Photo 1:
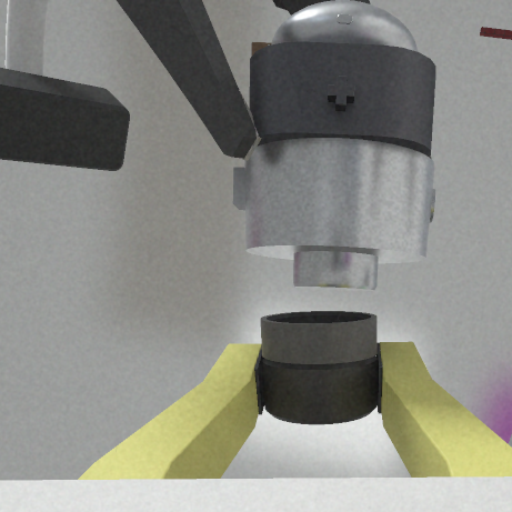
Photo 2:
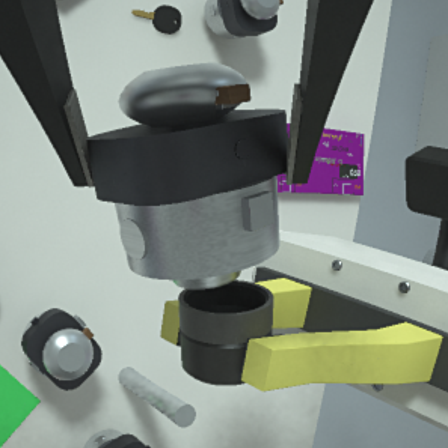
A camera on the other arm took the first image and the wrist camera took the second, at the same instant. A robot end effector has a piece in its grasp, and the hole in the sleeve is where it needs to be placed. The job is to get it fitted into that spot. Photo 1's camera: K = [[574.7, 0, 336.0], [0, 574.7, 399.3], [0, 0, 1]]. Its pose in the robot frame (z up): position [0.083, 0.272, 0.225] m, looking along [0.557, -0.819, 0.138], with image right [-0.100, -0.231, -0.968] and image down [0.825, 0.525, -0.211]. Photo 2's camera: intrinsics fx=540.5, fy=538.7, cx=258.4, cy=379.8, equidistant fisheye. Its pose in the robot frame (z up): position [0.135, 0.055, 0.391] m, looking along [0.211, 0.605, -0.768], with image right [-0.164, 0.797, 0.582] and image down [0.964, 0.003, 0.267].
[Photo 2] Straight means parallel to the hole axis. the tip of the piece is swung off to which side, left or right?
right
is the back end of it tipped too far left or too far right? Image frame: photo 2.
left
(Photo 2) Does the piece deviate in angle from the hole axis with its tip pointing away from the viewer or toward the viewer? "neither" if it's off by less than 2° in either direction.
neither
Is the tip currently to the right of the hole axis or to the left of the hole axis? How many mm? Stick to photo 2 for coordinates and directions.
5.7 mm left
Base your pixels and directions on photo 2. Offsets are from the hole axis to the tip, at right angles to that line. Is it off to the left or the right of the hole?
left
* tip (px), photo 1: [334, 288]
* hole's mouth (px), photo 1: [318, 316]
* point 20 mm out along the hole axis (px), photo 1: [316, 233]
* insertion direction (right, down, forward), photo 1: [0.02, 0.97, 0.25]
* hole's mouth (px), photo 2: [226, 296]
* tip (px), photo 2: [206, 275]
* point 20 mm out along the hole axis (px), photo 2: [225, 232]
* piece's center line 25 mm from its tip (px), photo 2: [196, 195]
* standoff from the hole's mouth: 6.6 mm
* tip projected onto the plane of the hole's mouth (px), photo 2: [207, 296]
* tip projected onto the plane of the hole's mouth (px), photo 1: [335, 314]
